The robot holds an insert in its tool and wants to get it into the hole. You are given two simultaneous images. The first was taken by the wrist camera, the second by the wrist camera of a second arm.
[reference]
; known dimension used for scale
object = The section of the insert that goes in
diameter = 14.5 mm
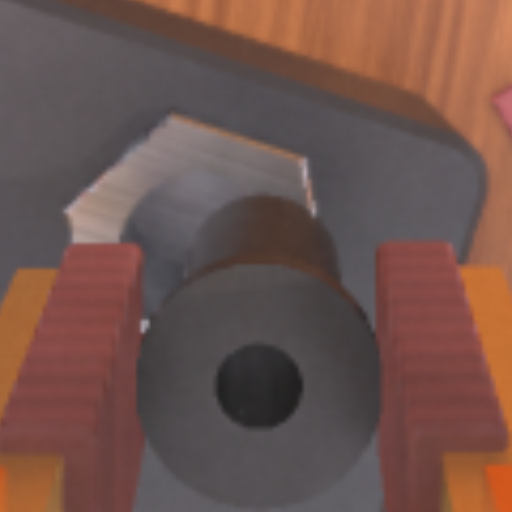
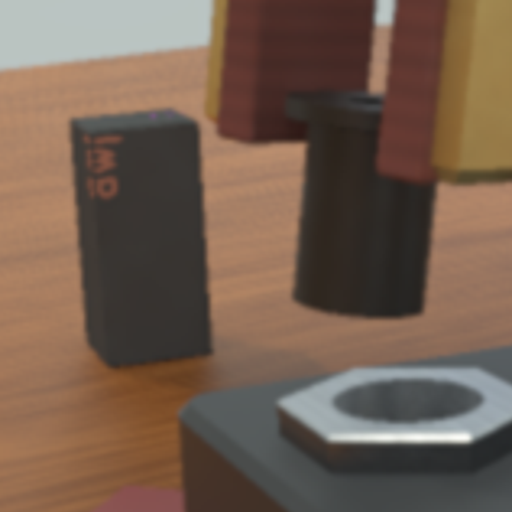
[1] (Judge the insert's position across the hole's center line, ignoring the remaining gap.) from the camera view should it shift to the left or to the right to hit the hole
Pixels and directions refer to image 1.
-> to the left
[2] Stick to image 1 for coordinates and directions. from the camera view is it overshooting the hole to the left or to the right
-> to the right
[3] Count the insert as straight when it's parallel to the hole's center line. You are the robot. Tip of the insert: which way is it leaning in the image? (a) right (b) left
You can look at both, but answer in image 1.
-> a
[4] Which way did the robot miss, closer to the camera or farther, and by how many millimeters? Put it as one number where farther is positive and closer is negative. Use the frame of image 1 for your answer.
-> -1 mm
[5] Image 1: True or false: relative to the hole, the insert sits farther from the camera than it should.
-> False
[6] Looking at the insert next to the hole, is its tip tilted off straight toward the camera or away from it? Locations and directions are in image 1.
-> Its tip is tilted off toward the camera.
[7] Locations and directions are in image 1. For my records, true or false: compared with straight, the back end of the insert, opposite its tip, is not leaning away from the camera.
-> False
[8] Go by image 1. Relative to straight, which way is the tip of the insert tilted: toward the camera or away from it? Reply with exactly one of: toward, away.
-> toward
